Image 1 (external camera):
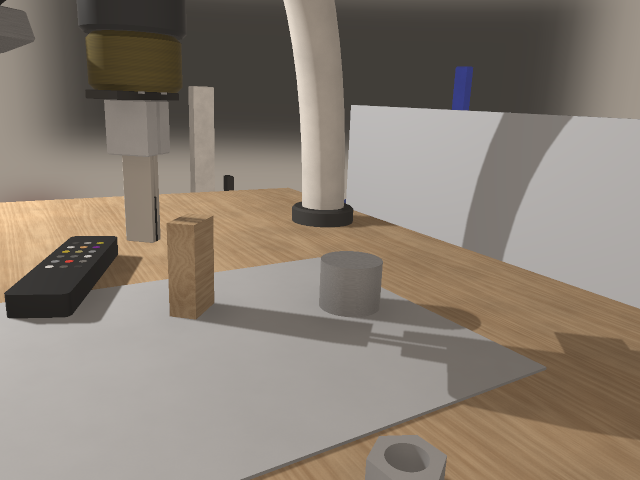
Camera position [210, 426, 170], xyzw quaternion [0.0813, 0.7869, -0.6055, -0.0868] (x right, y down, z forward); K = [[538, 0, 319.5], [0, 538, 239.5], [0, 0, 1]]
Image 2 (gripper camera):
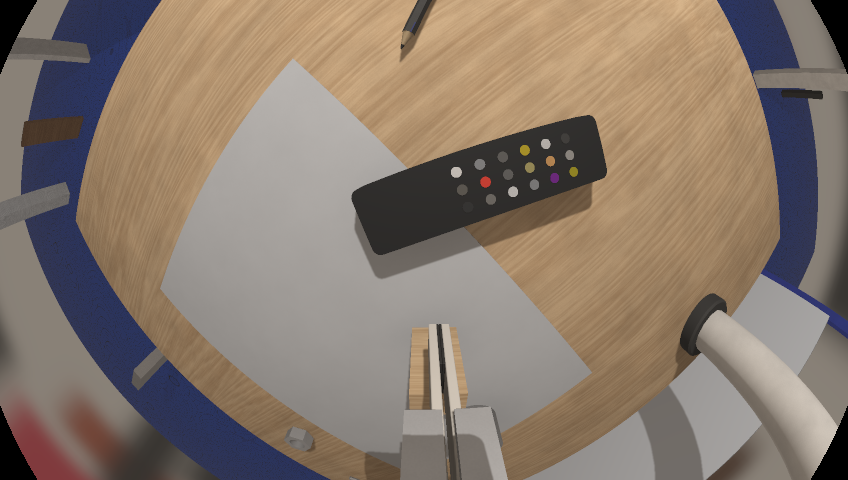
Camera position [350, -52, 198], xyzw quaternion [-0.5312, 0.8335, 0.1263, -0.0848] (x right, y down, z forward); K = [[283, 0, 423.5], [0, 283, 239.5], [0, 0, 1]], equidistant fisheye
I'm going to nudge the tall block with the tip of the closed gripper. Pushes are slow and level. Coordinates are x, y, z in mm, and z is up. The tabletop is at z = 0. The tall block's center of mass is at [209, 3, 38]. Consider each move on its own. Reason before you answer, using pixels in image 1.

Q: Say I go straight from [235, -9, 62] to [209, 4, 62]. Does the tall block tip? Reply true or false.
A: Center of mass: [191, 265]
Path: [157, 233] to [190, 236]
The push is 62 mm up, and the edge of the base is 11 mm past the center of mass.
Tipping takes table friction over about 0.2, and most tables have more.
Answer: true

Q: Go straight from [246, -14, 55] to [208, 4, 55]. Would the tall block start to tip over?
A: Center of mass: [191, 265]
Path: [143, 240] to [193, 244]
The push is 55 mm up, and the edge of the base is 11 mm past the center of mass.
Tipping takes table friction over about 0.2, and most tables have more.
Answer: Yes.
